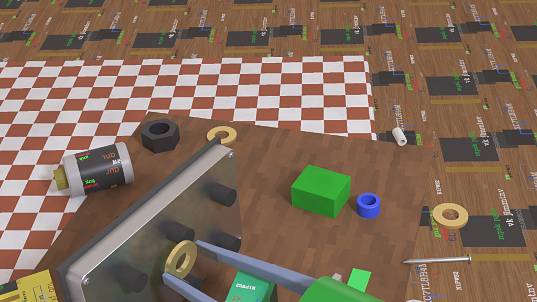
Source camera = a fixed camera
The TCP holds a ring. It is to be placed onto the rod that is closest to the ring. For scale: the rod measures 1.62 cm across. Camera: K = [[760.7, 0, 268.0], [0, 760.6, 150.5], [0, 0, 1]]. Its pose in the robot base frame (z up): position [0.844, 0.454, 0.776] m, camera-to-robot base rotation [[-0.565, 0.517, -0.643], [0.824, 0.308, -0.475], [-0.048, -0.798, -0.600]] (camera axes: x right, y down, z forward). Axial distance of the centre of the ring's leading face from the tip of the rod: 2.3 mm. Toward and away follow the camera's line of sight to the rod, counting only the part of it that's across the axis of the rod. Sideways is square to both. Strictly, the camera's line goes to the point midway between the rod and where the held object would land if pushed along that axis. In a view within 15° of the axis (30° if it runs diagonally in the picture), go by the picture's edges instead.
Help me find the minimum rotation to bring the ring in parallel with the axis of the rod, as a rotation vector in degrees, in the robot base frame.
[3, 0, 1]
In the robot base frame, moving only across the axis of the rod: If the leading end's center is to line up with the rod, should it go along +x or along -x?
-x
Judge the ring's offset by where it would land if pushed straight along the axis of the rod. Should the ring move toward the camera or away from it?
away
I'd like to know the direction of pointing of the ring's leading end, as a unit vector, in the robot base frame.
[-0.02, -1.00, 0.05]
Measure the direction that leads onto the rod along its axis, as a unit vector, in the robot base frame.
[0.00, -1.00, 0.00]
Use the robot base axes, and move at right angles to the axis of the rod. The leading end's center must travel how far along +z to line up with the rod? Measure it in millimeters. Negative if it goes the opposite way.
9.3
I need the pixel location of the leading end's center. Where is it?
[179, 260]
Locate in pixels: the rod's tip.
[188, 238]
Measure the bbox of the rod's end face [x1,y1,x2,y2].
[182, 228, 195, 247]
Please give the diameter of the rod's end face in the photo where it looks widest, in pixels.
20 px
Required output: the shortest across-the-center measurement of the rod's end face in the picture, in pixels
10 px
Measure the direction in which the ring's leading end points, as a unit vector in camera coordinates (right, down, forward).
[-0.82, -0.36, 0.45]
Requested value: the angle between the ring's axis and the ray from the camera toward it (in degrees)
61°
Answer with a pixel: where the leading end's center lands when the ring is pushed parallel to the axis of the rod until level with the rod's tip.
[176, 258]
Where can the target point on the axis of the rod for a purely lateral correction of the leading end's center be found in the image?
[190, 239]
